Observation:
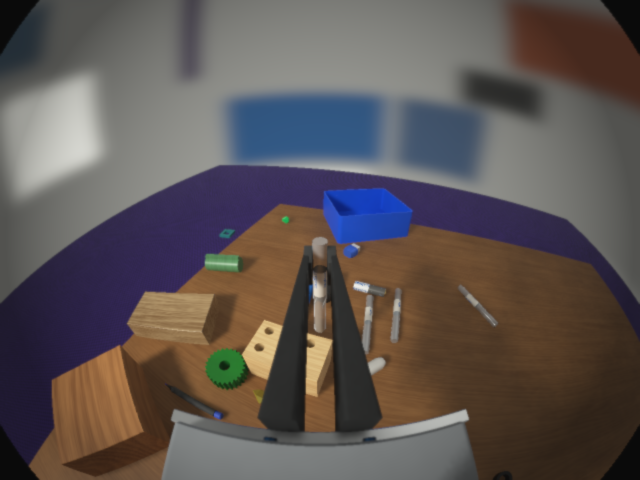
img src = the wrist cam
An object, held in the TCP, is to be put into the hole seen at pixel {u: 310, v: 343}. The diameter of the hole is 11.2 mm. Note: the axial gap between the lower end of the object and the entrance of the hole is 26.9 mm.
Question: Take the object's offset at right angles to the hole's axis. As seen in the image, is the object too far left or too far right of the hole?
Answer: Too far right

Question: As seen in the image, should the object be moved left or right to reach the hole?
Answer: Left
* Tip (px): (319, 328)
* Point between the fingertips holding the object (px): (319, 256)
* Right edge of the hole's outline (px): (315, 343)
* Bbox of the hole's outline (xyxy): [304, 339, 315, 347]
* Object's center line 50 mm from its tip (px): (319, 292)
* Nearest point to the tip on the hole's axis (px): (309, 328)
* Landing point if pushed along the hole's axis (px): (319, 343)
